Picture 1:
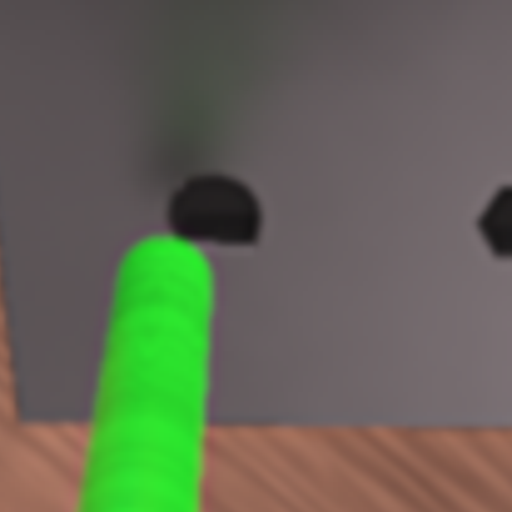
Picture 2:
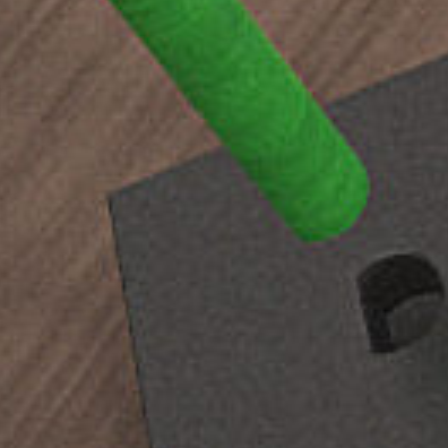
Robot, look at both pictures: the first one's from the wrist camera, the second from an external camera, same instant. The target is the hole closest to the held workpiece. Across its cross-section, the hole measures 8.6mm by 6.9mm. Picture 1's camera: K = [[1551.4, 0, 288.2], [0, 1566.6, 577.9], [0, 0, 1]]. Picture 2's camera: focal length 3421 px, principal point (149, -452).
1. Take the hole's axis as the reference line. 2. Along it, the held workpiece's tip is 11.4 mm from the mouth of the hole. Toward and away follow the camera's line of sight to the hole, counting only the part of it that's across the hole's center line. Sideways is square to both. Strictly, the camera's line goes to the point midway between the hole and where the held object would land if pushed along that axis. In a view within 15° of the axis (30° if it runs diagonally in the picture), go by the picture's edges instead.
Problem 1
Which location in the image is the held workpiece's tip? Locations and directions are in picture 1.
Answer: (165, 280)

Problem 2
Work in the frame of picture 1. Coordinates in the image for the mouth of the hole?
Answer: (214, 220)

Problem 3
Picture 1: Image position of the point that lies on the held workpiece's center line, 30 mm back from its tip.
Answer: (144, 459)

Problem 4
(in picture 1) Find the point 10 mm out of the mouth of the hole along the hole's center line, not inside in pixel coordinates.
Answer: (208, 269)

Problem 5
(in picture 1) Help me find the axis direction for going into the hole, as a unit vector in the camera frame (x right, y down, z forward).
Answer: [0.02, -0.61, 0.80]

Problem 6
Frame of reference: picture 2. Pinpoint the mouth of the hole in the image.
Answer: (390, 301)

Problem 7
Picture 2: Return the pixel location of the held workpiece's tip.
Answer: (321, 196)

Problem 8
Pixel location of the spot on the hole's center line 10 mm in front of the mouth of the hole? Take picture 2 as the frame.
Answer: (341, 241)

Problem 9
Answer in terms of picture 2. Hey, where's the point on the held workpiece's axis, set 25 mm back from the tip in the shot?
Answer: (197, 37)

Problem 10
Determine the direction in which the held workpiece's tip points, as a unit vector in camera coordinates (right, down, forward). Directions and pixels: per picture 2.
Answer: [0.40, 0.60, 0.69]

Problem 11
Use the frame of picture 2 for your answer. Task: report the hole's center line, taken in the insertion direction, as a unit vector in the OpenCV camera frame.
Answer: [0.43, 0.61, 0.67]

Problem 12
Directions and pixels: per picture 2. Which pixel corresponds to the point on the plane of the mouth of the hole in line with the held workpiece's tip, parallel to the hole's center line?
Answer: (376, 264)

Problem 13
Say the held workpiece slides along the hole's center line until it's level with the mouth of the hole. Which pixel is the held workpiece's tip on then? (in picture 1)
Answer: (175, 225)

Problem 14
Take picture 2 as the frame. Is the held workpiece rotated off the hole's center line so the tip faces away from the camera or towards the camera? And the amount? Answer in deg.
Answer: away, 2.3°

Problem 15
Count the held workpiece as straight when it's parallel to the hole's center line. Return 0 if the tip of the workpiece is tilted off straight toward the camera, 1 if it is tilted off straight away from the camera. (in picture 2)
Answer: 1

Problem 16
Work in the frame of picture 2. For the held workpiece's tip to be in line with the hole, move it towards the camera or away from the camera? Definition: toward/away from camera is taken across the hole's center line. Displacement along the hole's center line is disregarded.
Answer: towards

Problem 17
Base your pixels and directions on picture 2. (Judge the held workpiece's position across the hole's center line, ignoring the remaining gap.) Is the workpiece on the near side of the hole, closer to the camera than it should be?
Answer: No

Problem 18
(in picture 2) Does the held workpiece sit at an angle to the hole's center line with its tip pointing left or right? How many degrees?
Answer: left, 0.8°

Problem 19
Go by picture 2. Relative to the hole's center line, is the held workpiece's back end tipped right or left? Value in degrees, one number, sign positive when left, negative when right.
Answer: -0.8

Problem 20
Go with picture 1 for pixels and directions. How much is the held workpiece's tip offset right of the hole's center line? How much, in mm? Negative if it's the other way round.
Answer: -3.6

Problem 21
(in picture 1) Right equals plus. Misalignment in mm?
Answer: -3.6 mm
